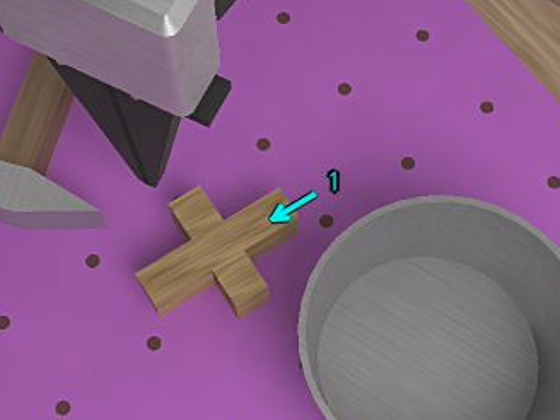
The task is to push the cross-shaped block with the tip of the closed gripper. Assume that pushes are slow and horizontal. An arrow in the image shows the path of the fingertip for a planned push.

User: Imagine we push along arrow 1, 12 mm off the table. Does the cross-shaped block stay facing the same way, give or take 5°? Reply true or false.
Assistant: true
